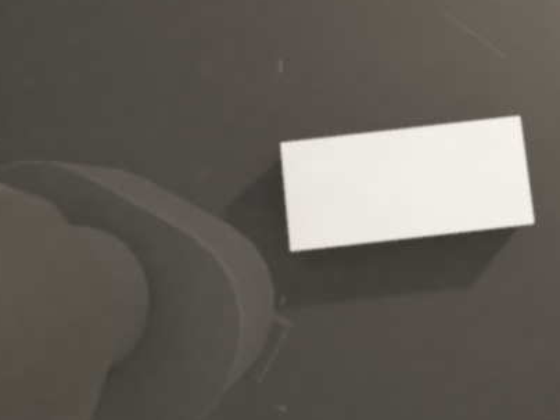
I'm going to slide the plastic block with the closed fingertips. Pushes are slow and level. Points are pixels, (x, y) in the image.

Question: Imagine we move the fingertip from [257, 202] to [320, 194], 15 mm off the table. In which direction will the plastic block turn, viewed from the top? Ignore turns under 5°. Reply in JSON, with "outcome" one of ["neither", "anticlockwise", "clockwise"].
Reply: {"outcome": "neither"}
